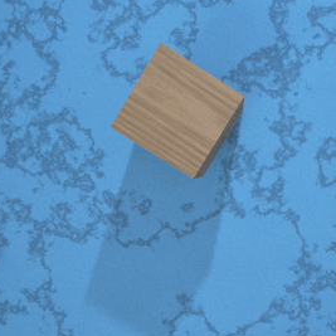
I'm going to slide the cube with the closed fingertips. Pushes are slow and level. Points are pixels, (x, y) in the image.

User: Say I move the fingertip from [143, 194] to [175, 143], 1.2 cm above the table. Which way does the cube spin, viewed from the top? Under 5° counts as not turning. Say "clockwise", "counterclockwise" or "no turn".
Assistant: no turn
